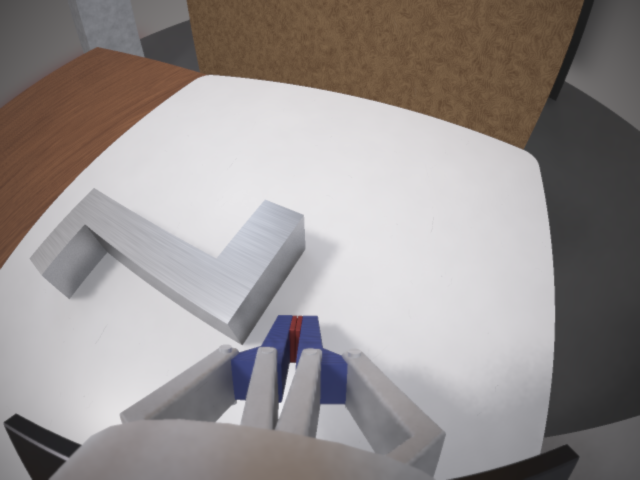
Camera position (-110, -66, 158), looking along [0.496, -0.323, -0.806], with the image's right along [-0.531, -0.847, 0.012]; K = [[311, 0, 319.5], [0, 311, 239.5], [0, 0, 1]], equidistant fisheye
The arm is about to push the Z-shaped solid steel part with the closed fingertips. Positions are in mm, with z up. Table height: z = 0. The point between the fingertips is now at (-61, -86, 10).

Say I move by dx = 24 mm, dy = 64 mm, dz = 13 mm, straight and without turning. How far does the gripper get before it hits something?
About 16 mm
